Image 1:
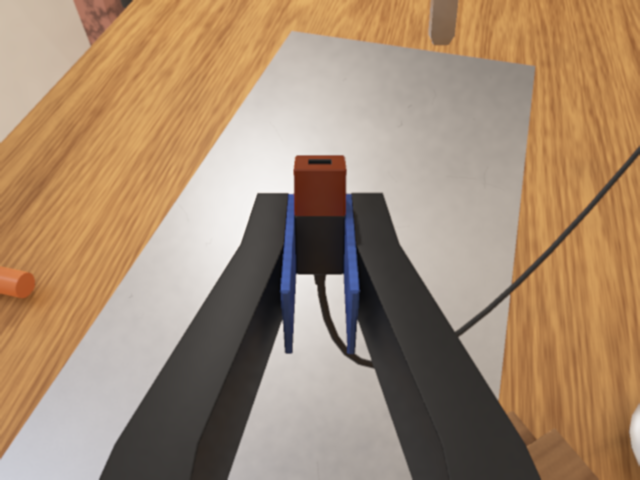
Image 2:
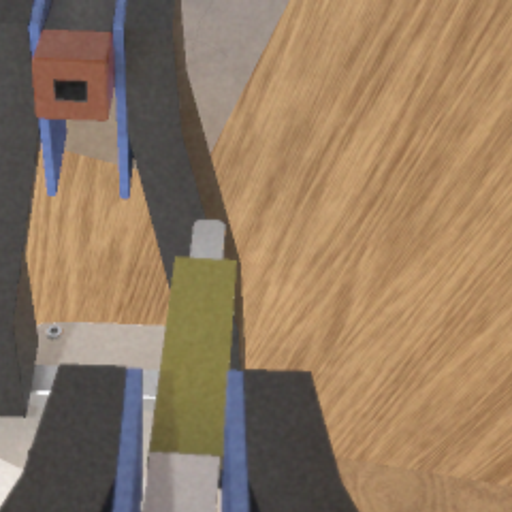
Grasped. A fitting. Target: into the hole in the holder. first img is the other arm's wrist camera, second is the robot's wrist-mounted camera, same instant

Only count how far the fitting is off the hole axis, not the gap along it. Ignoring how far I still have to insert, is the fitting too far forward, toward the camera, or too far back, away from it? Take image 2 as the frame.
It's too far back.

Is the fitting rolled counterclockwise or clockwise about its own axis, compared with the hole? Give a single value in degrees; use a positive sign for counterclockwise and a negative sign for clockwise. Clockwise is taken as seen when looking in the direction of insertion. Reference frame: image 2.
0.0

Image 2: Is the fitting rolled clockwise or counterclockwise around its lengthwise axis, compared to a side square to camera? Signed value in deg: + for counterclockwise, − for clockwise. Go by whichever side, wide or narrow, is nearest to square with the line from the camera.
+3.0

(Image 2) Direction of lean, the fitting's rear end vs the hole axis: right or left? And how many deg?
1.0° left

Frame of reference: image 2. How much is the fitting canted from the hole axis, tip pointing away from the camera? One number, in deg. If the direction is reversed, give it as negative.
-5.0

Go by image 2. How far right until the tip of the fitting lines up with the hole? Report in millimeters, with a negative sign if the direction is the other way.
-27.1

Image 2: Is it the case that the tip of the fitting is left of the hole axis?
no
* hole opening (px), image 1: [320, 161]
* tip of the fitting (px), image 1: [440, 44]
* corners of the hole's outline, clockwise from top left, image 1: [309, 159], [330, 159], [331, 164], [308, 164]
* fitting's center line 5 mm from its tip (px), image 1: [442, 19]
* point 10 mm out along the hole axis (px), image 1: [320, 123]
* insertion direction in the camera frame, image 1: [0.00, 0.88, 0.47]
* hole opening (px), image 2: [70, 90]
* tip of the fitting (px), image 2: [209, 224]
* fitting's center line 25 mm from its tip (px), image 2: [200, 322]
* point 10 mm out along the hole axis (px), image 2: [64, 116]
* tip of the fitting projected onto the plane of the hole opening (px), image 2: [214, 140]
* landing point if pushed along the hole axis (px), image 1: [427, 173]

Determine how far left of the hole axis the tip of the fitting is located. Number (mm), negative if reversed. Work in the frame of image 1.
-26.9

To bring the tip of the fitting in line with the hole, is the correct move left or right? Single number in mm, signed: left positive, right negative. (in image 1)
+26.9
